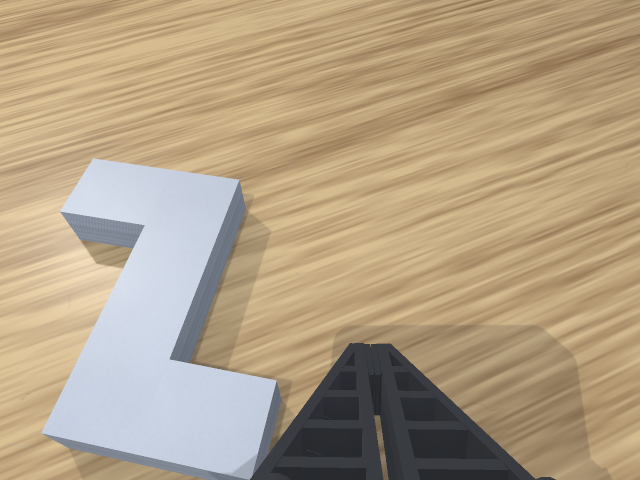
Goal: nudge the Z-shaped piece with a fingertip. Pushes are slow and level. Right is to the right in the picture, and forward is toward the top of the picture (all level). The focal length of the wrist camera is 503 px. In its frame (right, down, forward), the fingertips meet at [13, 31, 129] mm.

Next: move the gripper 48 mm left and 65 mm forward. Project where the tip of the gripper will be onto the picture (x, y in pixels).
[213, 174]

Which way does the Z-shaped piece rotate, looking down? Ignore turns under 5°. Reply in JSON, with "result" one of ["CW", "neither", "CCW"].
{"result": "CCW"}

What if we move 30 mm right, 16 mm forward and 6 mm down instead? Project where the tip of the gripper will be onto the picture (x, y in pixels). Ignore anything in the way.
[471, 314]

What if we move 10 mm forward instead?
[367, 328]

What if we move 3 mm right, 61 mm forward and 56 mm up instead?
[383, 22]

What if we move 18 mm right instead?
[440, 362]
